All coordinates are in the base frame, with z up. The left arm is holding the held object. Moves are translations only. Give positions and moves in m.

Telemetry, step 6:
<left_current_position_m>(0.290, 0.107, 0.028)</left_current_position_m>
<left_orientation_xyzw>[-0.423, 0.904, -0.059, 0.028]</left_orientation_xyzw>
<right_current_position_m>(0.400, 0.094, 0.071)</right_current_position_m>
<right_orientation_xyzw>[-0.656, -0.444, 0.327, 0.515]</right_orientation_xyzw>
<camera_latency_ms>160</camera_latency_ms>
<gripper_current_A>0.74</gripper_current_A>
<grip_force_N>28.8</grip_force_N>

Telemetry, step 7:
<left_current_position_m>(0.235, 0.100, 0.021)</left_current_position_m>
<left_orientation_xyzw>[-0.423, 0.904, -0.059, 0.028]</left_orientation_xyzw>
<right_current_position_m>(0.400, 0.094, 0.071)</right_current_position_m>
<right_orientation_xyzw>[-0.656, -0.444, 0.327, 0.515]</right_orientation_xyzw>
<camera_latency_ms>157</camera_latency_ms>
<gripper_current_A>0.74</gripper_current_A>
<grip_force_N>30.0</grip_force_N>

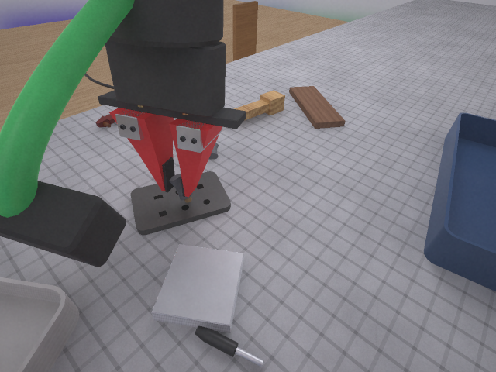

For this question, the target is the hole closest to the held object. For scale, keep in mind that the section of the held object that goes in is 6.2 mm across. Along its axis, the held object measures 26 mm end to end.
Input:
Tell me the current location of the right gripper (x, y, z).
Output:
(0.400, 0.094, 0.071)
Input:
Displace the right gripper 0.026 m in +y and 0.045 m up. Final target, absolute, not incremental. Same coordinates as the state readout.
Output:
(0.400, 0.120, 0.116)
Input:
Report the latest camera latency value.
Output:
157 ms
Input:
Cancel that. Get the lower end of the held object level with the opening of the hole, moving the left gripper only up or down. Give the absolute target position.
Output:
(0.235, 0.100, 0.018)
